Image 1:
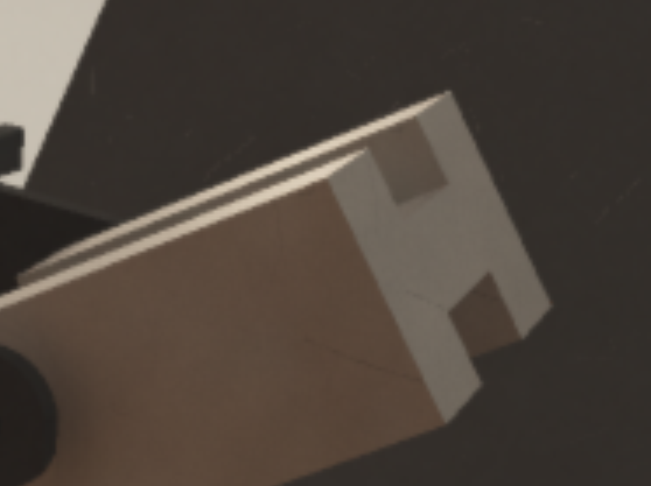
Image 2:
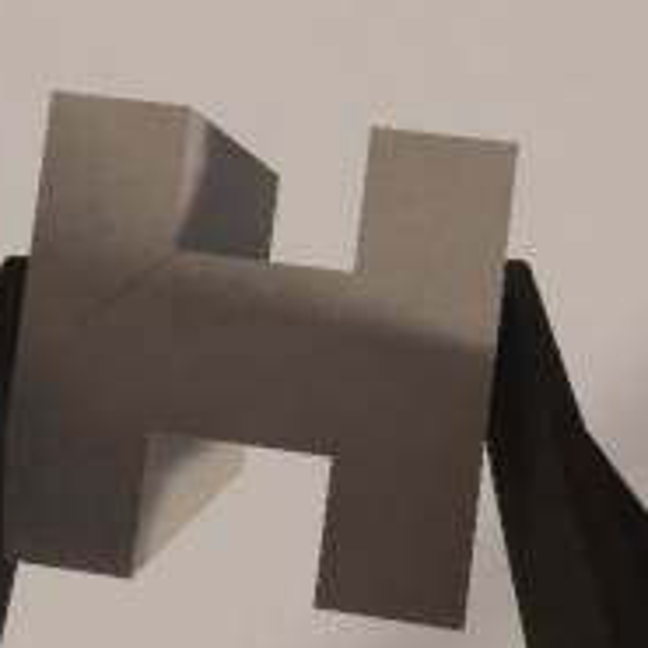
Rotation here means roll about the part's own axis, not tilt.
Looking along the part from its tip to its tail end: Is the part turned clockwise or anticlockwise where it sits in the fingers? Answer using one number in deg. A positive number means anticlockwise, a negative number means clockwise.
+7

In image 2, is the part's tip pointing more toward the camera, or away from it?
away
